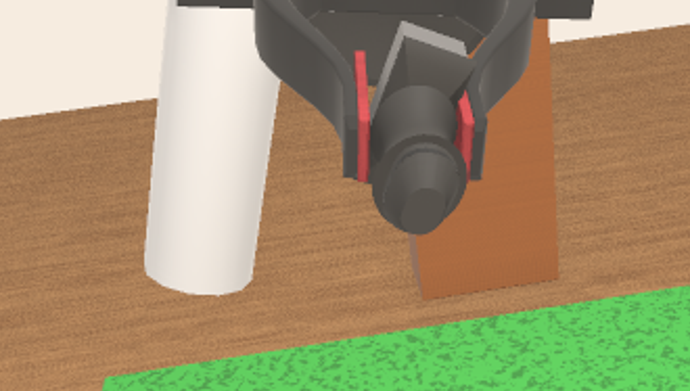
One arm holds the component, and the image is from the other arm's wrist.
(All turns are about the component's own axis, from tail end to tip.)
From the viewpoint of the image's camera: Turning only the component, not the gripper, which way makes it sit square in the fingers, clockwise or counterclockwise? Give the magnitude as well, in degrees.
17° counterclockwise
